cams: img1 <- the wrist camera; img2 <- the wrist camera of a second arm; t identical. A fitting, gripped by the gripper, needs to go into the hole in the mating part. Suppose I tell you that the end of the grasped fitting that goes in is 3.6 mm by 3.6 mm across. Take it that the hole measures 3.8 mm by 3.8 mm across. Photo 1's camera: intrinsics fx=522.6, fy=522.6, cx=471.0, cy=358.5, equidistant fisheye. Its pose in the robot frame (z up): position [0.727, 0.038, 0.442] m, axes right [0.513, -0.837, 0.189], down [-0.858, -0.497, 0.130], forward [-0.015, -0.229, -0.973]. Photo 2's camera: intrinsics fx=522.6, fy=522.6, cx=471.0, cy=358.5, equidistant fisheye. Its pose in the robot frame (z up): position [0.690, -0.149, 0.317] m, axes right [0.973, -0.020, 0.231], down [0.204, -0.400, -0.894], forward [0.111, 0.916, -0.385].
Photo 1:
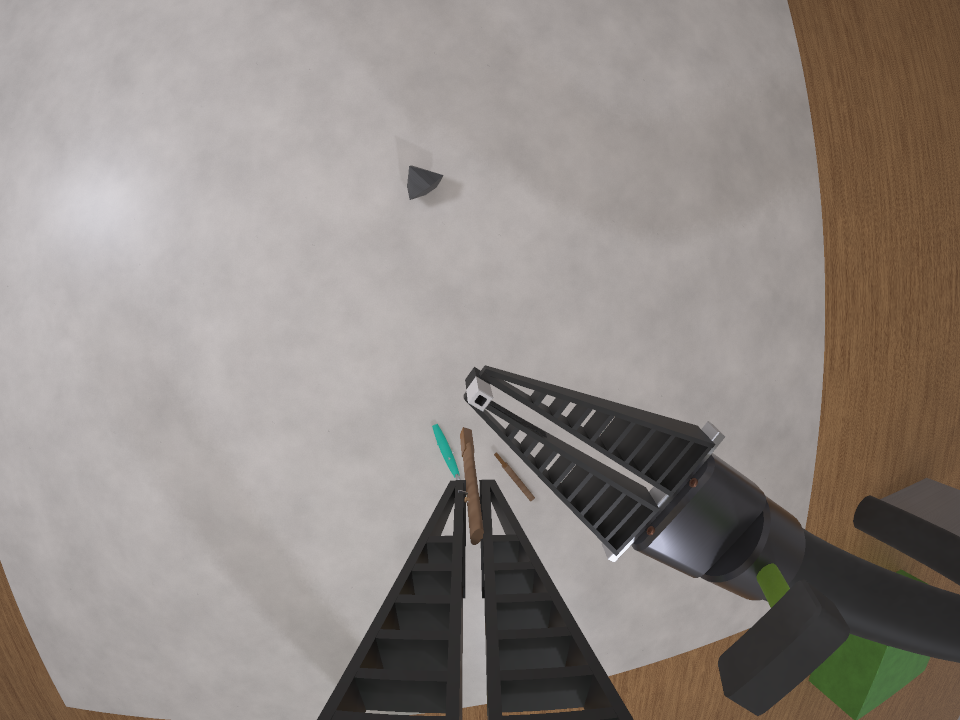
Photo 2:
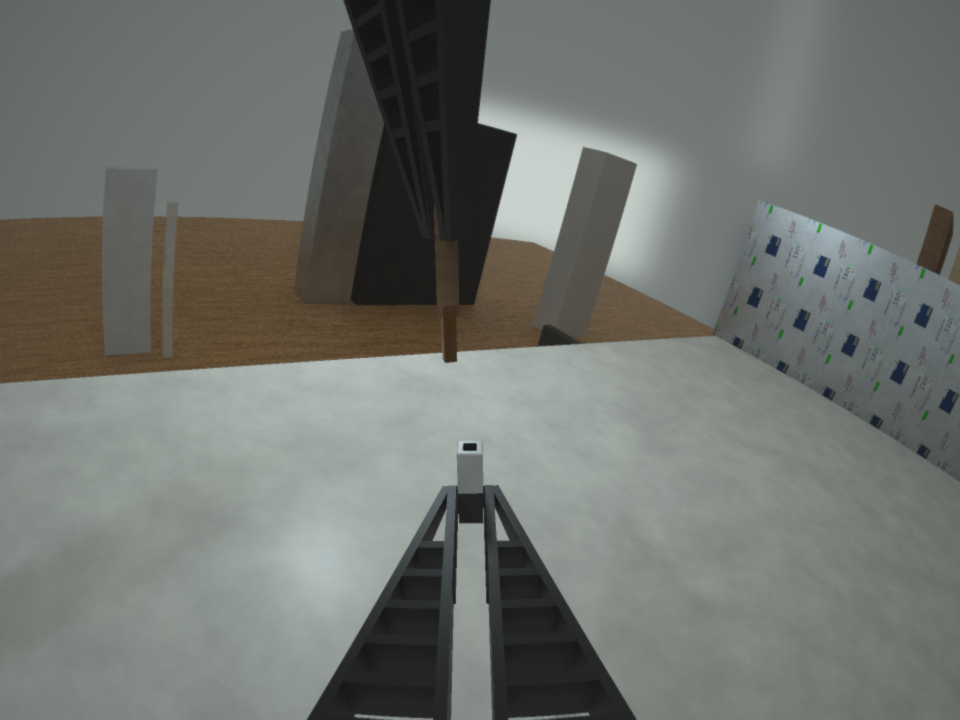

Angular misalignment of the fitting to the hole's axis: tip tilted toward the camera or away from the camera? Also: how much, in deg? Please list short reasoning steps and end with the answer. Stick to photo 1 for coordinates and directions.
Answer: Tip at (465, 432)
50 mm back along its center line: (474, 513)
If it were straight, that would be at (474, 513)
The difference has a component of 0.0 px away from the camera
At about 2.81 px/mm, that's 0.0 / 2.81 = 0.0 mm
Its rear end leans asin(0.0 / 50) = 0° that way
Answer: 0 degrees
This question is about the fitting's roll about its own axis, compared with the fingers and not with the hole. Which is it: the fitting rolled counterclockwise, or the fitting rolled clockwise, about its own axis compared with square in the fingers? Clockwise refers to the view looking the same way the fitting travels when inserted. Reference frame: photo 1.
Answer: clockwise
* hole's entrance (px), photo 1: (480, 400)
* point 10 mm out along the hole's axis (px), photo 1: (482, 411)
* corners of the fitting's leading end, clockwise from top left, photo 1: (462, 426), (472, 429), (468, 437), (459, 434)
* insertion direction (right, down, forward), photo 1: [-0.06, -0.33, 0.94]
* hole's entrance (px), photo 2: (469, 446)
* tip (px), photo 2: (449, 360)
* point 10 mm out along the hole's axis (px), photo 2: (469, 416)
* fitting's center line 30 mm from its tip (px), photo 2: (446, 252)
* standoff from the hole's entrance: 25.0 mm
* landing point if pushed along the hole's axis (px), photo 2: (452, 437)
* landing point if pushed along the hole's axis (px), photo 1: (462, 404)
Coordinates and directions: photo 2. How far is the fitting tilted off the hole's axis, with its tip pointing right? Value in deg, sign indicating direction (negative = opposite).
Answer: 0
